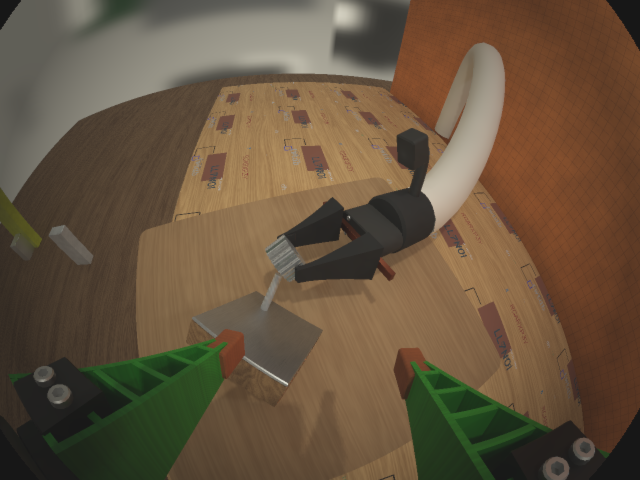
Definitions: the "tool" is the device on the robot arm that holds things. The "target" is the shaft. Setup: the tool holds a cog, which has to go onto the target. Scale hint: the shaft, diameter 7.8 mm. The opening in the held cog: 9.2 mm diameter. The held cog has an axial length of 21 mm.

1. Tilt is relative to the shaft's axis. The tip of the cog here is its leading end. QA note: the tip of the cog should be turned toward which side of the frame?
Right

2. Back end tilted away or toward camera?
away

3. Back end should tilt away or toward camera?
toward

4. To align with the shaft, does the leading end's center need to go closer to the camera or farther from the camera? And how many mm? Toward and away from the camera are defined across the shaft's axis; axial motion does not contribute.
Can't tell exactly from this view: somewhere between 3 mm closer and 10 mm farther. A closer look or another angle would help.

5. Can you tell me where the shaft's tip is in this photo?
(279, 274)

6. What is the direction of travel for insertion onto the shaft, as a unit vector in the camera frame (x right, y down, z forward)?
[-0.42, 0.90, 0.09]

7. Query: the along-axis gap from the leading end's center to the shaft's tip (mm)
10 mm

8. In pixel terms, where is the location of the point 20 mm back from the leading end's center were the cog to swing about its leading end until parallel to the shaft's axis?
(286, 245)

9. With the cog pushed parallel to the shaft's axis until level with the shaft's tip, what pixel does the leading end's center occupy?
(273, 274)
